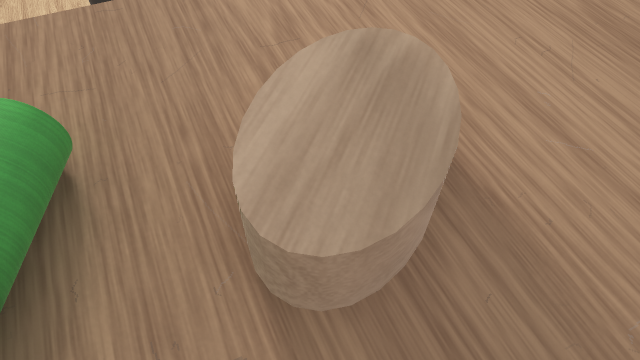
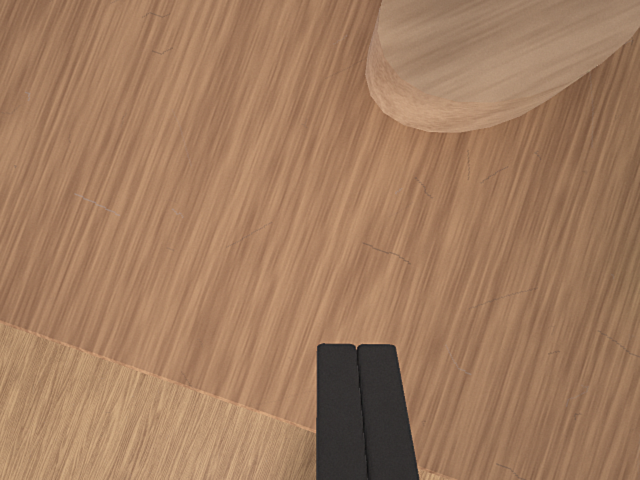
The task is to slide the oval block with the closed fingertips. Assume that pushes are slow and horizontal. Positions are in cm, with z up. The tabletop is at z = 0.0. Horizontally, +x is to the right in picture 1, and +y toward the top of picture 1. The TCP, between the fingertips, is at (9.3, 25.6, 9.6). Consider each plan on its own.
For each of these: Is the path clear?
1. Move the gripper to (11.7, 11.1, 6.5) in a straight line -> Yes.
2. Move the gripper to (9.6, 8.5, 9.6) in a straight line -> Yes.
